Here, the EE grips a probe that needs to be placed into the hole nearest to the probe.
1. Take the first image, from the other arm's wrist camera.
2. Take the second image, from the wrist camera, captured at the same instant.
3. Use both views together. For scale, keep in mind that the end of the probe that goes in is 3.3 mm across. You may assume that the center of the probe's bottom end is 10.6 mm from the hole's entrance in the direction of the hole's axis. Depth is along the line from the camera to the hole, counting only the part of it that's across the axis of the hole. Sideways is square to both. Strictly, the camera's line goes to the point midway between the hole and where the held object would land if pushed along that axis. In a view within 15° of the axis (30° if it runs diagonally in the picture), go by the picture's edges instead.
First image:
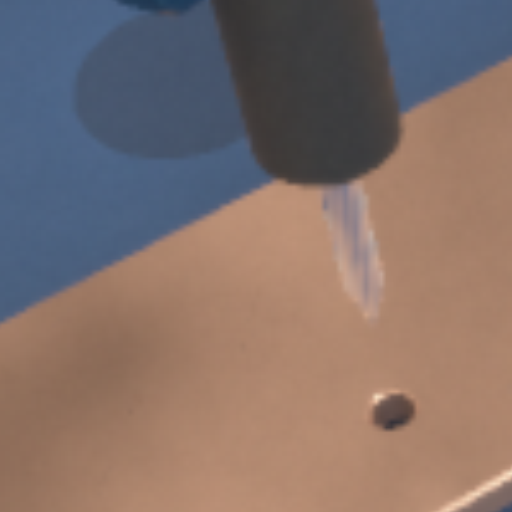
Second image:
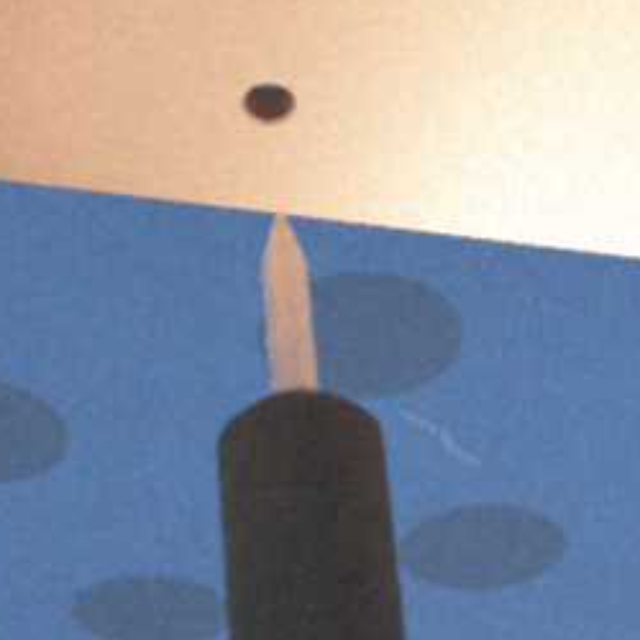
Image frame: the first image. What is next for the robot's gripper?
Tilt the probe's rear end 3° to the left and 3° nearer to the camera, pivoting on its leading end. Shift the probe 1 mm to the left. Then slide it straight in.

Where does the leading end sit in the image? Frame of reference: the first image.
(373, 323)

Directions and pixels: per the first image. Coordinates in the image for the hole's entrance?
(392, 409)

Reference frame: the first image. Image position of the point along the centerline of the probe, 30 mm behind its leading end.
(304, 44)

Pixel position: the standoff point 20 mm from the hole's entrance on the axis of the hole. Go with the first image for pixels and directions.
(341, 252)

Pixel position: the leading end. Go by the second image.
(279, 213)

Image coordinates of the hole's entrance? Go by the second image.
(268, 104)

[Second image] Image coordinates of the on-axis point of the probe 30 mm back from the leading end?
(310, 558)

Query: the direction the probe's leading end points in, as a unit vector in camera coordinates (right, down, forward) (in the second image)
[-0.08, -0.90, 0.43]

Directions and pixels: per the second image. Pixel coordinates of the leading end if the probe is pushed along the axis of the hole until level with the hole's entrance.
(279, 104)

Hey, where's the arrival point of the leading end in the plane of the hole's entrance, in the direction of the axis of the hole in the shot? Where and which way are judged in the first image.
(399, 403)

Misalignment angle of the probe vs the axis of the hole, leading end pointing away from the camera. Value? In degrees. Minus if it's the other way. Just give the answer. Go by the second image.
2
